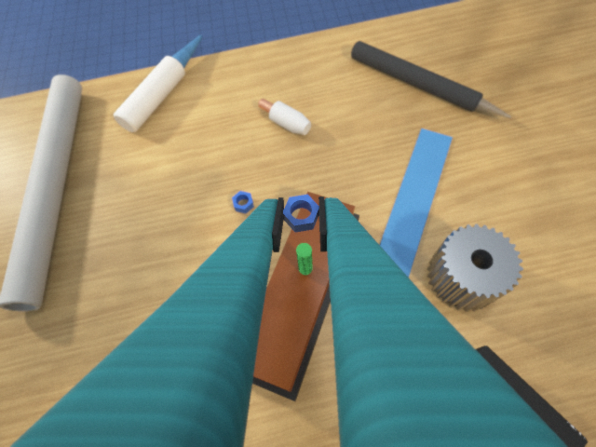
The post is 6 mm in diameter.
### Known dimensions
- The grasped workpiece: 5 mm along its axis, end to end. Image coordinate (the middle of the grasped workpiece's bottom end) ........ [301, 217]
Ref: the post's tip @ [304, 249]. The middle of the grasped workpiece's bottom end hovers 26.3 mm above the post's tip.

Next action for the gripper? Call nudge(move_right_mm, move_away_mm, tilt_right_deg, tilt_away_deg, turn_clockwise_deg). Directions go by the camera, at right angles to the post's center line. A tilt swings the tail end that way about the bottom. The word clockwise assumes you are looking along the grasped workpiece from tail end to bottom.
nudge(0.0, -0.2, 0, 0, 0)
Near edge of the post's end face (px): [304, 257]
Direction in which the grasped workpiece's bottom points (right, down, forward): [0.04, 0.43, 0.90]
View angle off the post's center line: 22 deg
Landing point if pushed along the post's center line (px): [304, 249]
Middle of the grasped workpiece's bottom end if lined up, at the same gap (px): [301, 218]
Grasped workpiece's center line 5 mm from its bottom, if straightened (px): [301, 209]
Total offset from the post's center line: 0.2 mm
